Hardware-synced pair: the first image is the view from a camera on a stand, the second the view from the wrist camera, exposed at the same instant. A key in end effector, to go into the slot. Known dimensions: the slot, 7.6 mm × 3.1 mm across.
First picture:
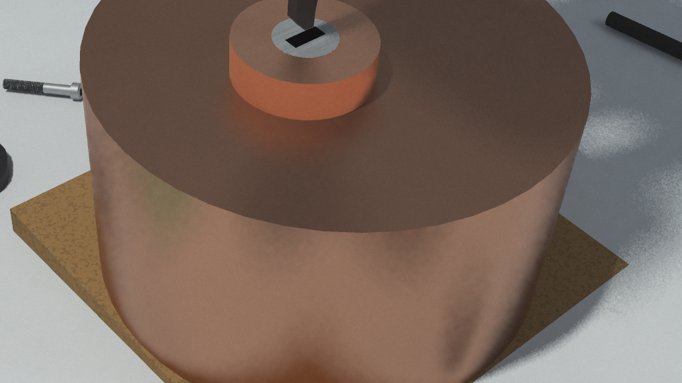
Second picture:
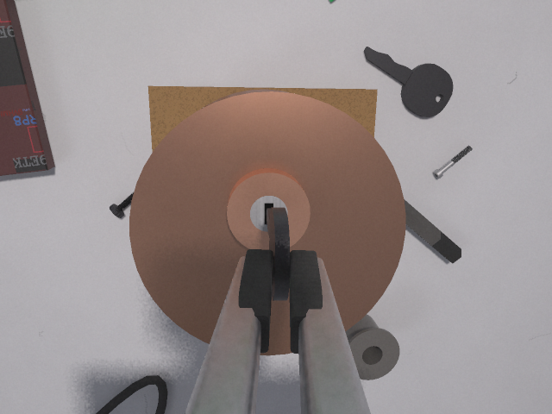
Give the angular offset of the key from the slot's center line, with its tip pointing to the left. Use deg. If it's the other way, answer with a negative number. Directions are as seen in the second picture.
0
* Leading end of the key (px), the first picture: (305, 25)
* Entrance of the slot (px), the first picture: (305, 37)
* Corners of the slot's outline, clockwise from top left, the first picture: (284, 40), (315, 26), (325, 34), (295, 48)
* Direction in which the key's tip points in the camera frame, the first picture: [-0.06, 0.72, 0.69]
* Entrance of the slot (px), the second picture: (268, 213)
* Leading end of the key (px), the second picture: (270, 215)
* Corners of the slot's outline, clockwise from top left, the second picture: (264, 203), (273, 203), (273, 224), (264, 224)
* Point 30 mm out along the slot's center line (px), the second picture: (274, 243)
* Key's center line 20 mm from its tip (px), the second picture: (274, 234)
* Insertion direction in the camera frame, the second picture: [-0.08, -0.28, 0.96]
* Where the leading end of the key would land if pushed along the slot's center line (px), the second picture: (269, 213)
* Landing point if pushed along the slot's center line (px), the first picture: (304, 36)
